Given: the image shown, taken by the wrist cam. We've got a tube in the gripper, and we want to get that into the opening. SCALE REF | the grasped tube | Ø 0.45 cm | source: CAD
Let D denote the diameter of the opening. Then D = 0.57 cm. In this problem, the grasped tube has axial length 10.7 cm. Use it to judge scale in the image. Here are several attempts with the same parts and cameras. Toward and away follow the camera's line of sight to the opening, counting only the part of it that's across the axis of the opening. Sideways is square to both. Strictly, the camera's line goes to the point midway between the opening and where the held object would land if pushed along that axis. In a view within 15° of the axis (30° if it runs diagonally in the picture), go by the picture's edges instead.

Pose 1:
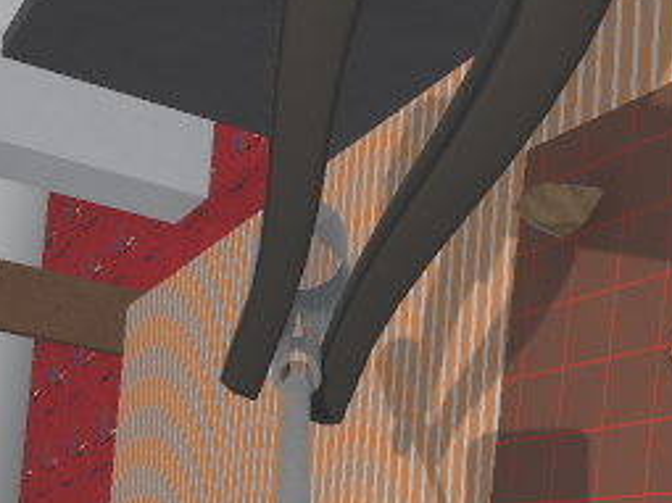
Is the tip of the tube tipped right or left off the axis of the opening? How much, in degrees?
0 degrees
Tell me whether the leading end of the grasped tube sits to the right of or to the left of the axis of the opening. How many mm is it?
0.0 mm
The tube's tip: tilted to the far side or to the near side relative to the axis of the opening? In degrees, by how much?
0 degrees
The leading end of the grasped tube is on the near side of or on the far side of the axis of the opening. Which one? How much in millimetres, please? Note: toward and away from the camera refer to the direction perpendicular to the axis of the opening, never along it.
0.0 mm

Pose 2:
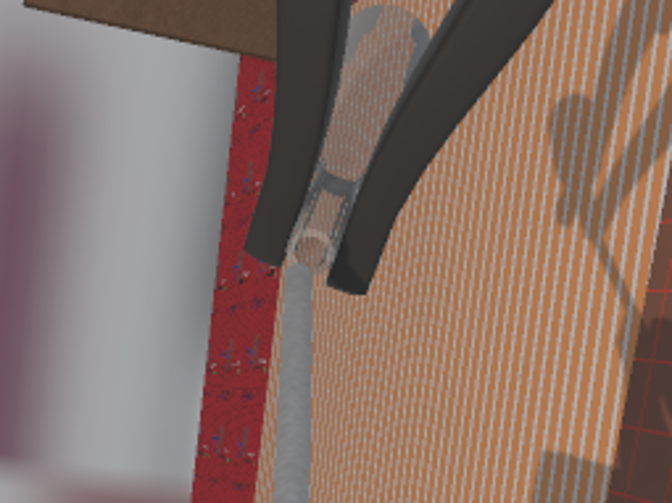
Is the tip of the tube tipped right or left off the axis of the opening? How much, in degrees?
Left, 8 degrees
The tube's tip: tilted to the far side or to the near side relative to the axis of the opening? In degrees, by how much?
Far side, 3 degrees
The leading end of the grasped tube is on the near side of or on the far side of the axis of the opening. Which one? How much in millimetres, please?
Near side, 1.6 mm

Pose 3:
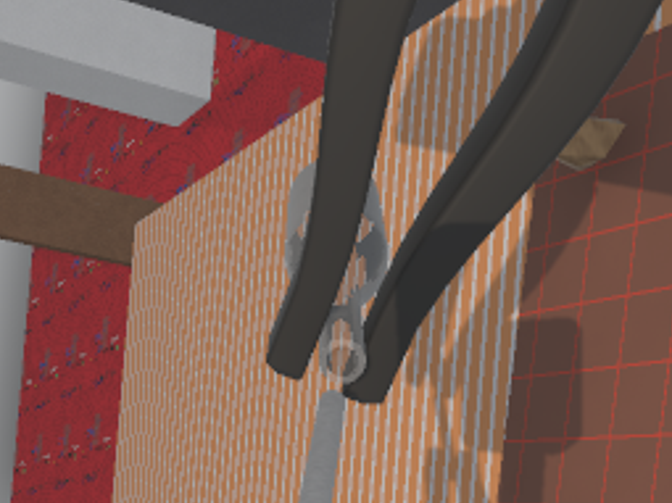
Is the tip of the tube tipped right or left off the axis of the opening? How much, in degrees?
Right, 3 degrees
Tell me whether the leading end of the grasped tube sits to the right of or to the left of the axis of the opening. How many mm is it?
Left, 2.1 mm
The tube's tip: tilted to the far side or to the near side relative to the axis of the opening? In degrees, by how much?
Far side, 6 degrees
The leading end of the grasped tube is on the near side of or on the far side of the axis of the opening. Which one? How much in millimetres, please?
Far side, 2.1 mm

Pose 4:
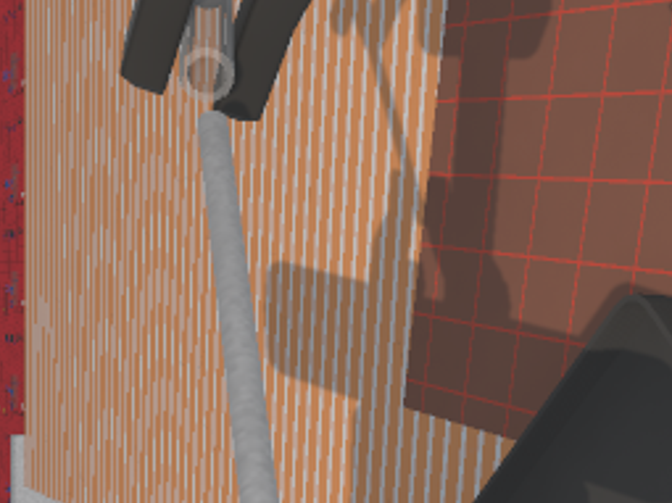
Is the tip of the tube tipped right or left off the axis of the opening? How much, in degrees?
Left, 5 degrees
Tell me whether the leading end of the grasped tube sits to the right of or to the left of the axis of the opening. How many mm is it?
Right, 1.0 mm
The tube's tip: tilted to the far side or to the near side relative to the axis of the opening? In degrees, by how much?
Near side, 9 degrees
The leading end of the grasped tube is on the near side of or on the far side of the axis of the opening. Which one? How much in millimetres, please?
Far side, 2.1 mm

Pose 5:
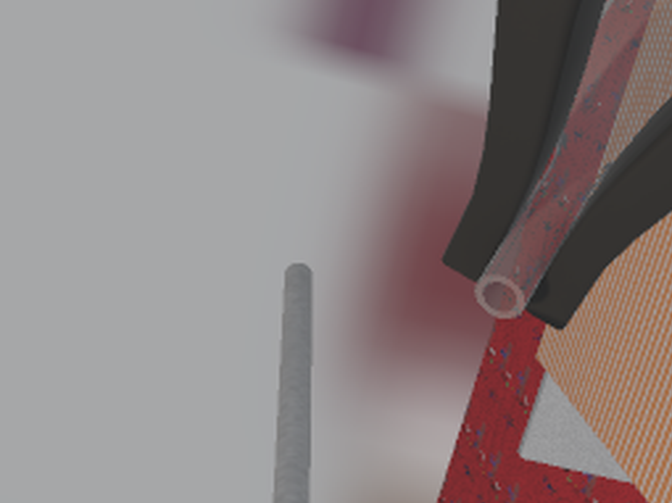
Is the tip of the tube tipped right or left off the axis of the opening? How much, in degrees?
Left, 16 degrees
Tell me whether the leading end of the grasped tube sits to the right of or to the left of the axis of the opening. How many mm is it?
Left, 28.2 mm
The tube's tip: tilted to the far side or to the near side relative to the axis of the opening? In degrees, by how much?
Far side, 26 degrees
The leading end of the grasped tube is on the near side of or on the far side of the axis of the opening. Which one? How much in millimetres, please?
Far side, 12.8 mm

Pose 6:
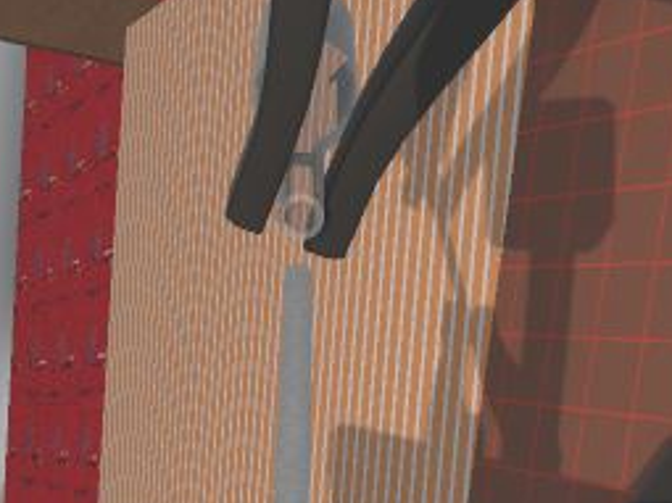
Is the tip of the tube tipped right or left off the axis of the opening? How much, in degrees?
0 degrees
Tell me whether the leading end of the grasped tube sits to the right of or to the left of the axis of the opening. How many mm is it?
0.0 mm
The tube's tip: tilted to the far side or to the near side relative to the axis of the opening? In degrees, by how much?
0 degrees
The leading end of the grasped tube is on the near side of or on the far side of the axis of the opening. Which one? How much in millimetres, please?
0.0 mm

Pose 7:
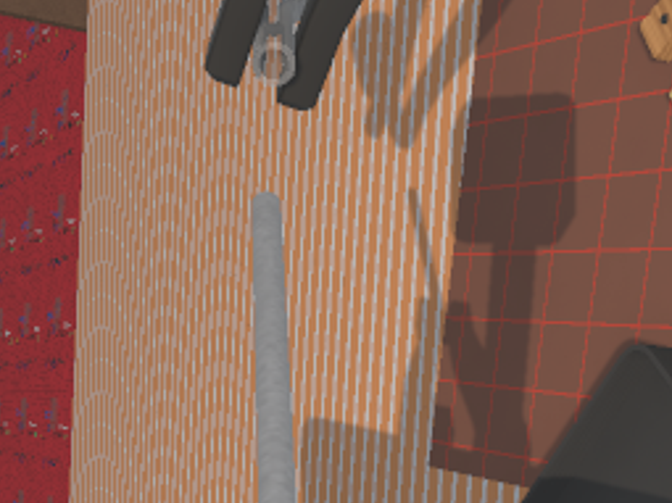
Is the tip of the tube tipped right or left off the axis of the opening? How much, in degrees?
Left, 1 degree
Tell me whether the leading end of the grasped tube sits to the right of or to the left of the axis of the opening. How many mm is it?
Left, 1.2 mm
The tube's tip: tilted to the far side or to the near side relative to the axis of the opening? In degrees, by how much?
Near side, 7 degrees
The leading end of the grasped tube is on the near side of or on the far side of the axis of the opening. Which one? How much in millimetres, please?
Far side, 0.7 mm

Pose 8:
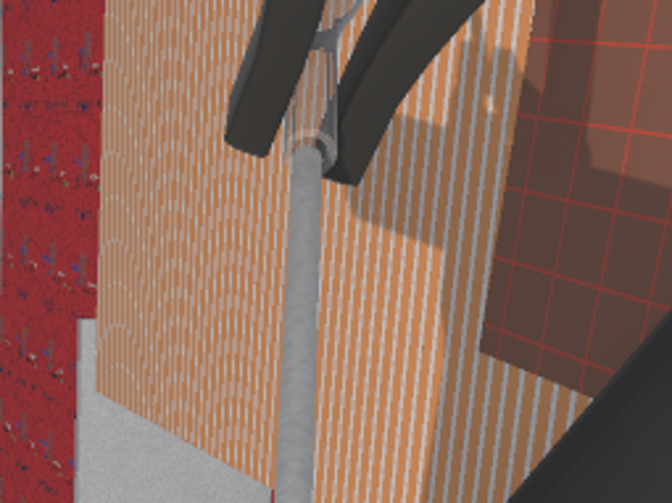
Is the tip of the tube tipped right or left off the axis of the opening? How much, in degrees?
0 degrees
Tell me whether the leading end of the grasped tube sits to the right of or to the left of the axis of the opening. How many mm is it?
Left, 0.4 mm
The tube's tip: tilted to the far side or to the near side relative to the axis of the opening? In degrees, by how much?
0 degrees
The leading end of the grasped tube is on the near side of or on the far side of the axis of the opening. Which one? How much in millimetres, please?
Near side, 2.2 mm
